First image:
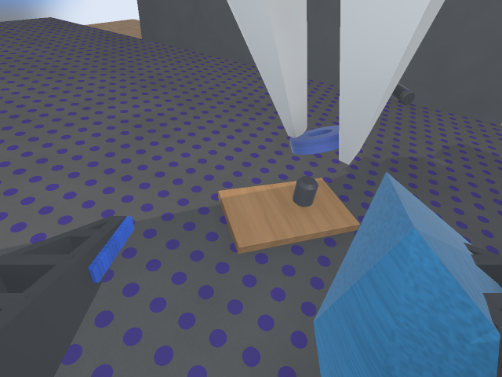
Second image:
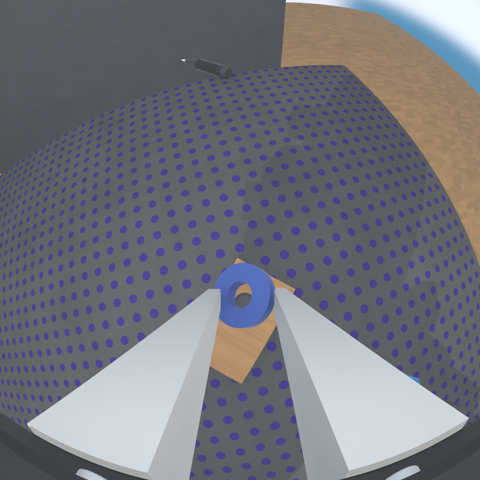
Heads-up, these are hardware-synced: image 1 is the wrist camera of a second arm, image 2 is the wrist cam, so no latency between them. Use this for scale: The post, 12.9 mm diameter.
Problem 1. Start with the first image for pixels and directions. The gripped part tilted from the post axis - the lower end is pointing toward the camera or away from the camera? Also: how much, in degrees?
Toward, 13.9 degrees

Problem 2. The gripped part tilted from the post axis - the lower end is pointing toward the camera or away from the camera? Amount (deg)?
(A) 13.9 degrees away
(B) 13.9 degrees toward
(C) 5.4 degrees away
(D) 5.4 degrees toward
B

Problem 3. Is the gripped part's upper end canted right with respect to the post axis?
No

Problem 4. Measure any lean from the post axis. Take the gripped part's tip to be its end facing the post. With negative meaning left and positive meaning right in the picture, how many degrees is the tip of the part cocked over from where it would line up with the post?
24.9°

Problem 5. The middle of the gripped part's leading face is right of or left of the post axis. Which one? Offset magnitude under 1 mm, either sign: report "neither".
Right

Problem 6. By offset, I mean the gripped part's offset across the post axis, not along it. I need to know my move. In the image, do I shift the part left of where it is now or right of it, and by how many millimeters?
Left of it, 1.7 mm
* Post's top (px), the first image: (308, 180)
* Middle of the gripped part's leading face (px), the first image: (321, 145)
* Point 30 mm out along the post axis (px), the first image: (321, 134)
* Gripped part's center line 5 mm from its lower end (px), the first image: (320, 136)
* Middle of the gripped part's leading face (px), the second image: (246, 296)
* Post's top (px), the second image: (244, 302)
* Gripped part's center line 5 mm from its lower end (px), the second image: (241, 295)
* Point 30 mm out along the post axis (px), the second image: (243, 297)
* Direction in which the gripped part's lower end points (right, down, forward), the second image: [0.50, 0.32, 0.80]
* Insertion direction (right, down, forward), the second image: [0.04, 0.34, 0.94]
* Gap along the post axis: 23.2 mm
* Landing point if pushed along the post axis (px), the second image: (246, 300)
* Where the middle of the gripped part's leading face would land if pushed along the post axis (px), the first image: (311, 180)
